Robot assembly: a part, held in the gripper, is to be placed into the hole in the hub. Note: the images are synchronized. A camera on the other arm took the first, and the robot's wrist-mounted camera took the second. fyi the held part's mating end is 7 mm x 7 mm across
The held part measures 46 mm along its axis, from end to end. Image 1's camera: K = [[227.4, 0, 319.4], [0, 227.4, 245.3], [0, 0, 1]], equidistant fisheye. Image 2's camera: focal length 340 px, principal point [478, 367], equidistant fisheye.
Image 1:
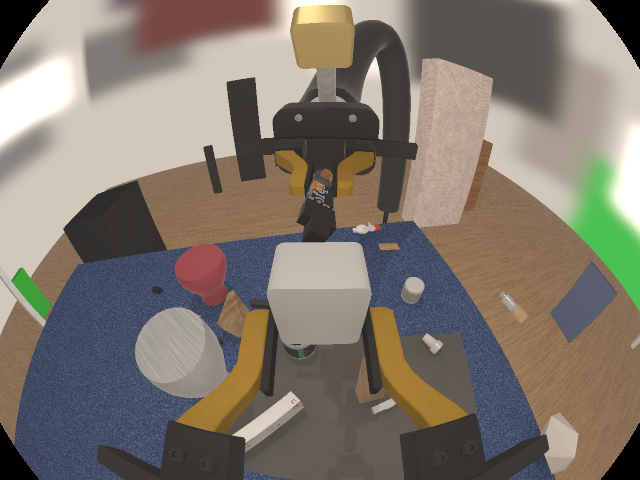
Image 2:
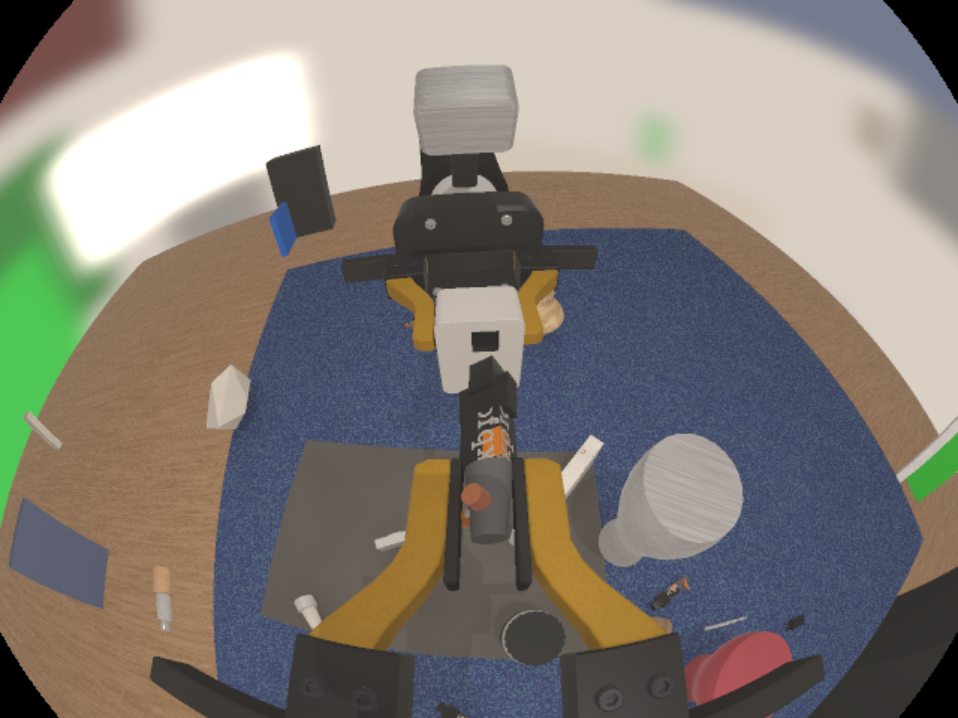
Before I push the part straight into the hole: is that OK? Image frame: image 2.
Not yet. Swing the part's tail end 3 deg right and 5 deg to the far side, pivoting on its leading end. Roll it 31 deg clockwise, as seen from its tail end. Then slide it straight in.

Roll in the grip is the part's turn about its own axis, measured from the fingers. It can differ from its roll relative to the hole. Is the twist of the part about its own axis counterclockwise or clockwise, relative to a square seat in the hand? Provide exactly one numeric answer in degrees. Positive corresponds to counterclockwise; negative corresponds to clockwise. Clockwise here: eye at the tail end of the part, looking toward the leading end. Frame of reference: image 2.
31
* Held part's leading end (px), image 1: [315, 240]
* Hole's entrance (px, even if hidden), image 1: [314, 261]
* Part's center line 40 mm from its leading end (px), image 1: [321, 181]
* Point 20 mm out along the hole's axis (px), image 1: [315, 223]
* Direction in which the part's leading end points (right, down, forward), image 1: [-0.06, 0.72, -0.69]
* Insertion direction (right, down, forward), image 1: [0.00, 0.65, -0.76]
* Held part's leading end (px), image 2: [487, 368]
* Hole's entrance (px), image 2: [485, 341]
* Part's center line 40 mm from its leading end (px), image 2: [489, 508]
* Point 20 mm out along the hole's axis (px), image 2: [490, 396]
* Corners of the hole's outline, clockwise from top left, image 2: [471, 332], [499, 330], [498, 350], [472, 352]
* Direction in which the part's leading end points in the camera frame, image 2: [0.01, -0.66, 0.75]
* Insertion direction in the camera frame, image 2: [-0.05, -0.73, 0.69]
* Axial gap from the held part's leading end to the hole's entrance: 10.5 mm
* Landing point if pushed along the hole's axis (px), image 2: [485, 341]
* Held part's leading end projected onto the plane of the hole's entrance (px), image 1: [314, 261]

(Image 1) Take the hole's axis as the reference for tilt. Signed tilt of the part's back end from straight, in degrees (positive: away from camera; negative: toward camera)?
-5°

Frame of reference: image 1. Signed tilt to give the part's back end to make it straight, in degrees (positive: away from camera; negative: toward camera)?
+5°
